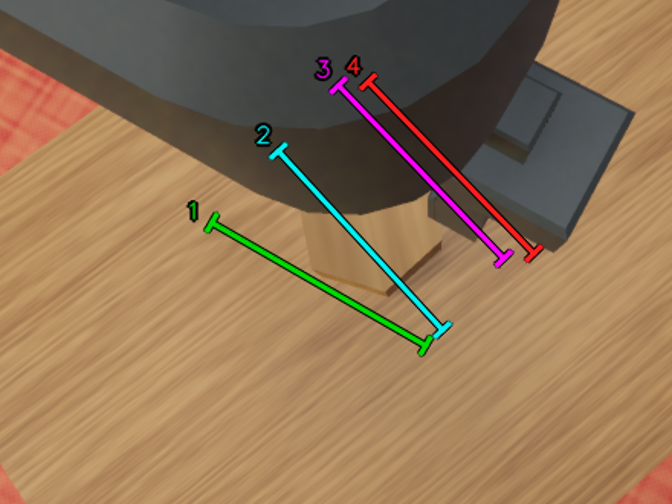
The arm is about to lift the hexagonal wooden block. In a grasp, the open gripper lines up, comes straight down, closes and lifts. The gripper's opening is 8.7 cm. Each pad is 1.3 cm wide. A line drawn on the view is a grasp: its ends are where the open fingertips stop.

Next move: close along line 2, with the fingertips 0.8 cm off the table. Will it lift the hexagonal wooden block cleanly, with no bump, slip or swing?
Yes
